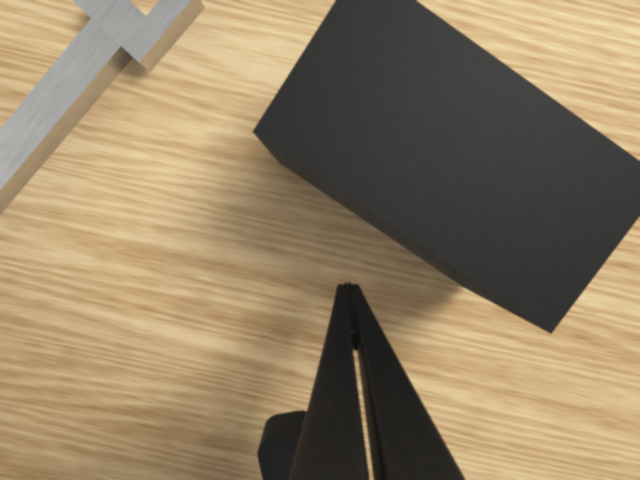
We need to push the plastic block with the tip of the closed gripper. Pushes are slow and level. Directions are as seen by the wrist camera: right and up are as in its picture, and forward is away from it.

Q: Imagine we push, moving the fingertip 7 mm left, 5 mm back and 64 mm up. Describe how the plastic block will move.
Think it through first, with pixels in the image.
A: The push goes from (347, 290) to (330, 124).
In the image, it goes mostly up.
The center of mass is at (426, 169). Projected to the push's height, it's at (431, 167).
The push's line passes left of the center of mass.
Pushing up, left of the center of mass, turns it clockwise.
Answer: It slides, and turns clockwise by about 20° (seen from above).

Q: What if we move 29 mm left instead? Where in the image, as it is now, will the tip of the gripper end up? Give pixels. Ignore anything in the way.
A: (273, 290)

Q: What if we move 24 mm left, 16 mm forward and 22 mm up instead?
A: (291, 236)

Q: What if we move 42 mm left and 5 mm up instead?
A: (242, 278)

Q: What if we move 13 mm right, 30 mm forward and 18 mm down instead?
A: (368, 317)
